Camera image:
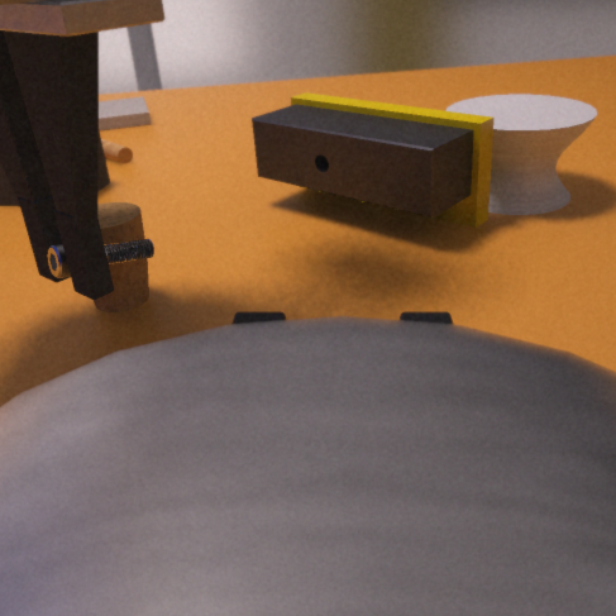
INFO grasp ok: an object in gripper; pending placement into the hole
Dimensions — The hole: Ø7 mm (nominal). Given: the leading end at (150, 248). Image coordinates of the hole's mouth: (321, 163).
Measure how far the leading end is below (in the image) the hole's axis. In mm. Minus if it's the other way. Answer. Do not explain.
+3.7
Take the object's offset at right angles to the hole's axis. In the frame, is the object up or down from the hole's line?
It's down from the line in the frame.
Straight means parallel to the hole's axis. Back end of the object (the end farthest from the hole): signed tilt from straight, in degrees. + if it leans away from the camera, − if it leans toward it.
4°
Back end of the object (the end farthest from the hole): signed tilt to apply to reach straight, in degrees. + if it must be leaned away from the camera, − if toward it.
-4°
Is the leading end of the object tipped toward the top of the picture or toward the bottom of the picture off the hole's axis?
Down
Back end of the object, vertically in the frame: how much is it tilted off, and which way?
14°, up
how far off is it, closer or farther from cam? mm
closer, 3.2 mm
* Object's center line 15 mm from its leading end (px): (102, 255)
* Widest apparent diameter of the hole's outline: 18 px
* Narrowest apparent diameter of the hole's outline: 13 px
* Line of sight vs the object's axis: 64 degrees
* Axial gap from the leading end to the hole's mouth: 86.1 mm
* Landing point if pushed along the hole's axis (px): (330, 170)
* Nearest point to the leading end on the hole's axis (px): (140, 239)
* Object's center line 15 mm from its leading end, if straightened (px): (108, 266)
